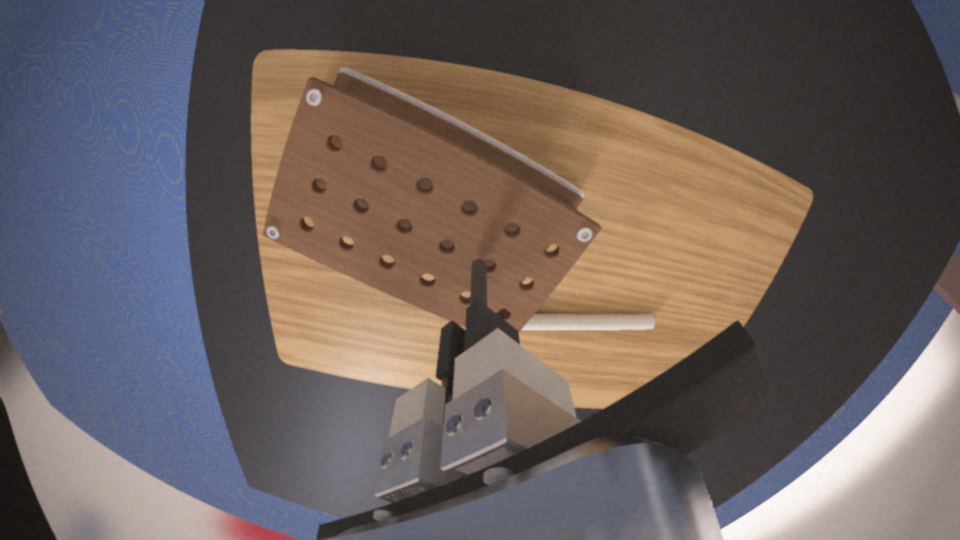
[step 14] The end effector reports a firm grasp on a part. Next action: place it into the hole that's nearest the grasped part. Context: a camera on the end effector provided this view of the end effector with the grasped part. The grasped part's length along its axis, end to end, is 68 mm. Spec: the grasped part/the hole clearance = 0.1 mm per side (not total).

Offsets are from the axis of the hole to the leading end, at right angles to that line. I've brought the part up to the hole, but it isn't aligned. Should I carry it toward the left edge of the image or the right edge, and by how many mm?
The right edge, 4 mm

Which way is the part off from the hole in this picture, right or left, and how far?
Left, 4 mm

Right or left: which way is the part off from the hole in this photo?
It's off to the left.

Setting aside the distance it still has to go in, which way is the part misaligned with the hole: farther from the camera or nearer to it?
Nearer

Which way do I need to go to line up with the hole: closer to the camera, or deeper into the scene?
Deeper into the scene.

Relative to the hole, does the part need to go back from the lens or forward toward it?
Back from the lens, 2 mm.
